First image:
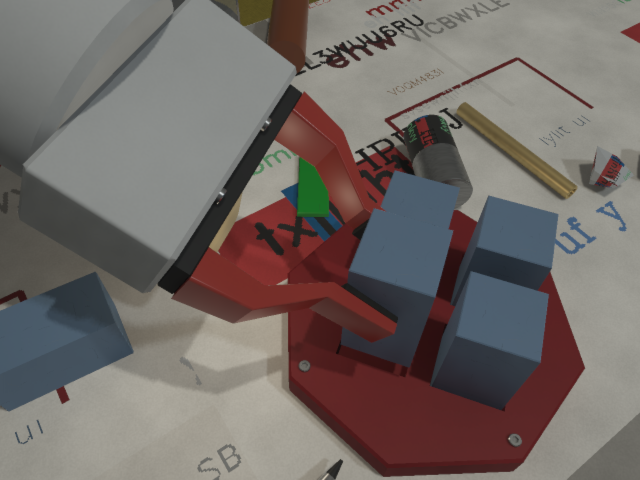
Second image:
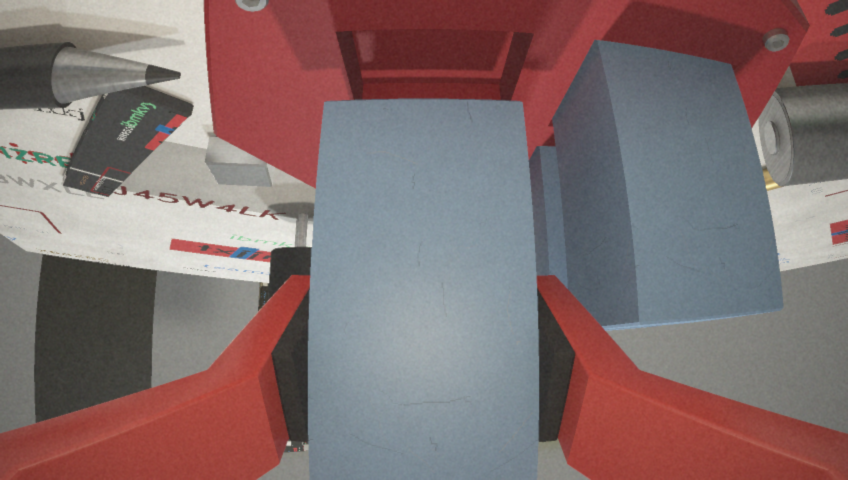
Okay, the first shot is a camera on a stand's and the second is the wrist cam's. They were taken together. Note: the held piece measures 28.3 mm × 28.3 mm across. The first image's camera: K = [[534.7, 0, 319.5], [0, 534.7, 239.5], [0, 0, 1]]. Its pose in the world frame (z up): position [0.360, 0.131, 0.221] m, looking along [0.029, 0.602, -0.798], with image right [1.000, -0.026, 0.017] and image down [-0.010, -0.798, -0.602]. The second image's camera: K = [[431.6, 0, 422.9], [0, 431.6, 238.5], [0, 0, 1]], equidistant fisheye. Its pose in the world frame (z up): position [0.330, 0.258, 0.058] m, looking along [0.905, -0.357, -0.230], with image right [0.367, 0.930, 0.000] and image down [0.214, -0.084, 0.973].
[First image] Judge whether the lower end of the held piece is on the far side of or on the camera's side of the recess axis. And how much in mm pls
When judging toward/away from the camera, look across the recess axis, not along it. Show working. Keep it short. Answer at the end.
The first image: tip at [384, 326], recess at [380, 334]
The second image: tip at [423, 141], recess at [433, 83]
Let g be the gap along the axis, d the offset away from the first image's camera, and s the offset to the right in the first image
s ≈ 0.9 mm
In the first image it looks 3.6 mm out along the axis: 0.47 g + 0.88 d = 3.6
In the second image it looks 9.9 mm out along the axis: 0.83 g - 0.03 d + 0.56 s = 9.9
Solving: g = 11.3 mm, d = -1.9 mm
So: camera's side, 1.9 mm
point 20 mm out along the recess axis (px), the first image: [385, 311]
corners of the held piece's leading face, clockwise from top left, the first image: [361, 288], [426, 308], [409, 368], [340, 344]
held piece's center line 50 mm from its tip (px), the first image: [401, 255]
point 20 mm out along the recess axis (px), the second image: [434, 187]
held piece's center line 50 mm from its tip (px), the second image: [423, 448]
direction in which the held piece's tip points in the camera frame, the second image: [0.00, -0.97, 0.23]
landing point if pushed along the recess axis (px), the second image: [423, 86]
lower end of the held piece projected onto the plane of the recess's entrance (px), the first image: [381, 338]
